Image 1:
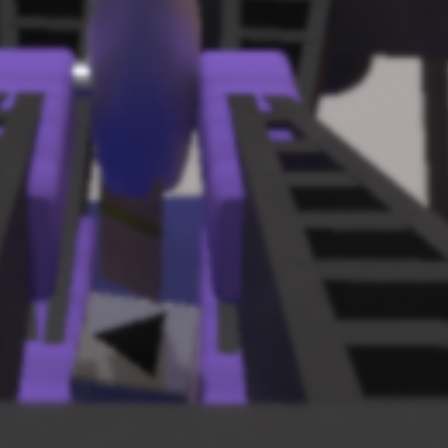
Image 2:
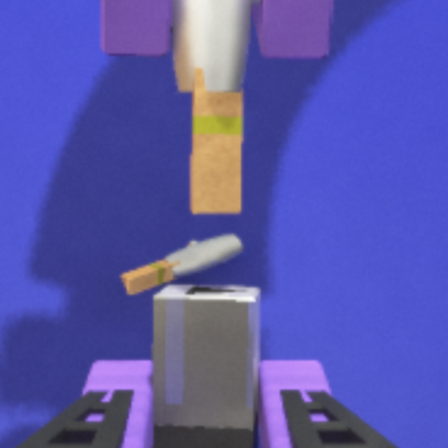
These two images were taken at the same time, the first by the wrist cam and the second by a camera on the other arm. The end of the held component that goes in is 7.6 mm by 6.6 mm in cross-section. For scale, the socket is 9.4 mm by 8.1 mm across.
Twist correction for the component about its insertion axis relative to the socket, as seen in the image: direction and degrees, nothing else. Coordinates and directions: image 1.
clockwise 9°
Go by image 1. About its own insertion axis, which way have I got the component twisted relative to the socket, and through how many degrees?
Counterclockwise, through 9 degrees.
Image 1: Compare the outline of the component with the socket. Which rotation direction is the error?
Counterclockwise
